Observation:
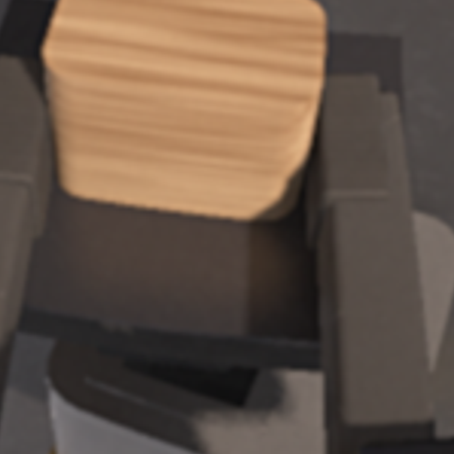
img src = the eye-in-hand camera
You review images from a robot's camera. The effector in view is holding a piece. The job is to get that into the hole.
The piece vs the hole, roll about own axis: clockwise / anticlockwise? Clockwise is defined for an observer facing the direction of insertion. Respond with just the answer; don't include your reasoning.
anticlockwise
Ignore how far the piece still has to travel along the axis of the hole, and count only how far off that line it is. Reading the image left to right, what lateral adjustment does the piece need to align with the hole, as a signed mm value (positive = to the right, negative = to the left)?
+5 mm
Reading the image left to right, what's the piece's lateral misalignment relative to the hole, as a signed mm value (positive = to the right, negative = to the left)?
-5 mm
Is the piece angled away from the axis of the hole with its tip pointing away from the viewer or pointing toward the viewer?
away
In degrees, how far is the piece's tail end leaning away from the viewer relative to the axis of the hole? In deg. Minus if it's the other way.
-3
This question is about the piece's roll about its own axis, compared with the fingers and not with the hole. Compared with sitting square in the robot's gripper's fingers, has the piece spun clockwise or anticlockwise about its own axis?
clockwise
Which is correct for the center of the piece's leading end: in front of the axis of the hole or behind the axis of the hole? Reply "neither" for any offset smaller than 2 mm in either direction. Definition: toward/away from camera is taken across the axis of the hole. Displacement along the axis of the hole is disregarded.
neither
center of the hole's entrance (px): (199, 351)
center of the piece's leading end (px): (169, 325)
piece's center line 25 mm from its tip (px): (174, 251)
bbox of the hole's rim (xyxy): [120, 295, 275, 409]
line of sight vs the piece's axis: 25 degrees
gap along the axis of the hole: 7 mm
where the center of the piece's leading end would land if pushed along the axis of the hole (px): (167, 344)
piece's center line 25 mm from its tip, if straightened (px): (176, 245)
